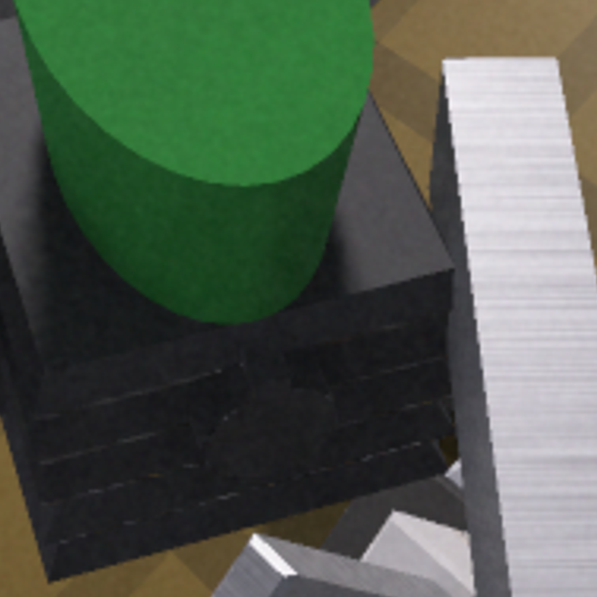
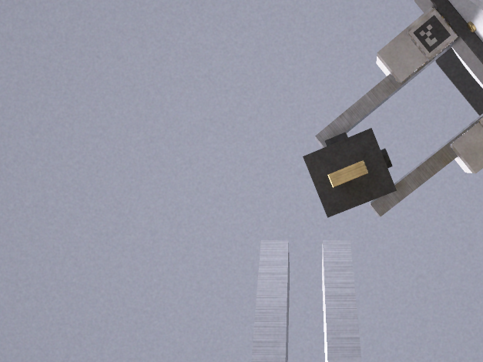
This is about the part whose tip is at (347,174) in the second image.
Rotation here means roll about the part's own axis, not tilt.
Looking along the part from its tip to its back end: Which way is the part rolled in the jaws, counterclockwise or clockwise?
clockwise
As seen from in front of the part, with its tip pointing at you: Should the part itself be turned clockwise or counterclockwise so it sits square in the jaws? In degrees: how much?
counterclockwise, 17°
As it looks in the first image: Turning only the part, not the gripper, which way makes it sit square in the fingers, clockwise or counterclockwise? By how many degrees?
clockwise, 17°
